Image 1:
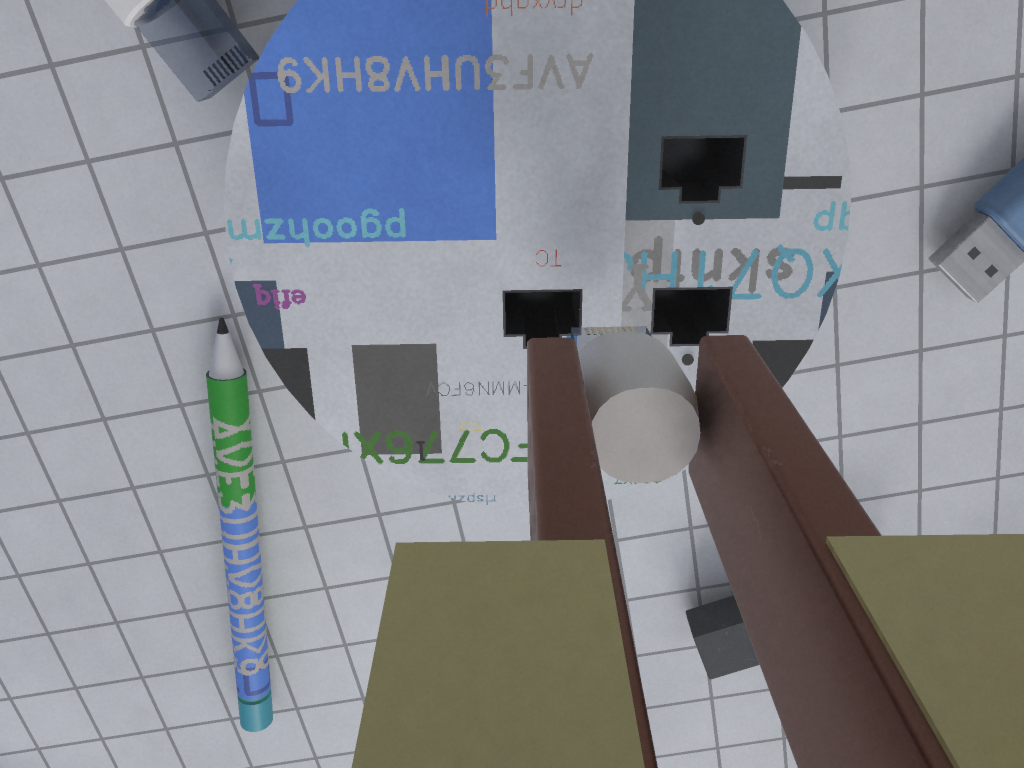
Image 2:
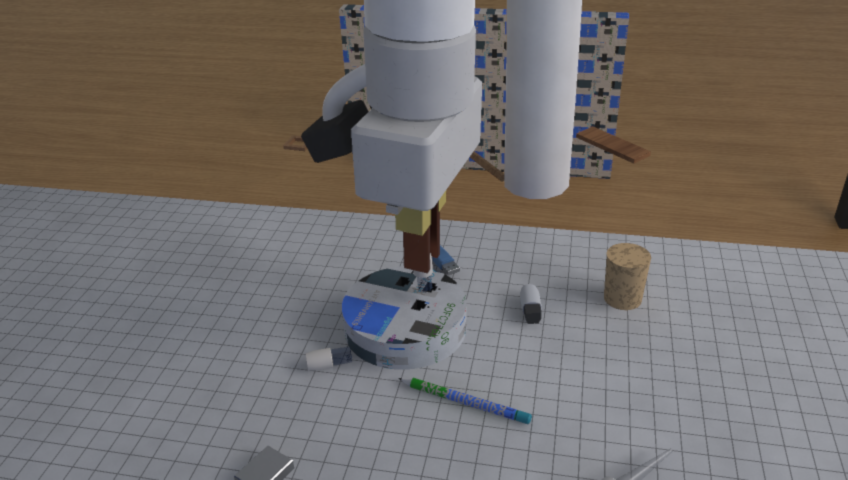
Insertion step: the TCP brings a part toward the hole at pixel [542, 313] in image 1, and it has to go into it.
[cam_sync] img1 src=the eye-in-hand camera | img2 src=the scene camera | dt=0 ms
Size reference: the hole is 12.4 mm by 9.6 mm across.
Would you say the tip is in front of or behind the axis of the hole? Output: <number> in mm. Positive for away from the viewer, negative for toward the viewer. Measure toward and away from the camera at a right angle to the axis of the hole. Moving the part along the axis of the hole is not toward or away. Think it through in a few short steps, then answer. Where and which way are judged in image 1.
Image 1: tip at (607, 346), hole at (542, 313)
Image 2: tip at (424, 288), hole at (418, 305)
Let g be the gap along the axis, d the offset away from image 1's camera, and s the offset to the right in image 1
s ≈ 9.0 mm
In image 1 it looks 6.6 mm out along the axis: 0.33 g + 0.94 d - 0.09 s = 6.6
In image 2 it looks 13.2 mm out along the axis: 0.78 g - 0.11 d + 0.61 s = 13.2
Solving: g = 10.5 mm, d = 4.2 mm
Answer: 4.2
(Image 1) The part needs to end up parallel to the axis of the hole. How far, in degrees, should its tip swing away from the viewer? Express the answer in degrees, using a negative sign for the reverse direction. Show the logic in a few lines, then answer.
Tip at (607, 346)
30 mm back along its center line: (639, 422)
If it were straight, that would be at (635, 434)
The difference has a component of 10.3 px toward the viewer
At about 7.18 px/mm, that's 10.3 / 7.18 = 1.4 mm
Its tail end leans asin(1.4 / 30) = 3° that way, so its tip points away from the viewer
Answer: -3
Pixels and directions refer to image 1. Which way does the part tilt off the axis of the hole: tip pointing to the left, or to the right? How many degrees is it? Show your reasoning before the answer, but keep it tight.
Tip at (607, 346)
30 mm back along its center line: (639, 422)
If it were straight, that would be at (635, 434)
The difference has a component of 5.8 px to the right
At about 8.16 px/mm, that's 5.8 / 8.16 = 0.7 mm
Its tail end leans asin(0.7 / 30) = 1° that way, so its tip points to the left
Answer: Left, 1°
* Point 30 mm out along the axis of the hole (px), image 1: (552, 386)
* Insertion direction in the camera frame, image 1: [-0.01, -0.40, 0.92]
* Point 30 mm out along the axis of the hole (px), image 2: (416, 274)
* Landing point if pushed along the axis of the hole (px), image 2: (425, 298)
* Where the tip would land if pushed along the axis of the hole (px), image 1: (600, 324)
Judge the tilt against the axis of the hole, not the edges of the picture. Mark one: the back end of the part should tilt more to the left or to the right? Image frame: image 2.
right
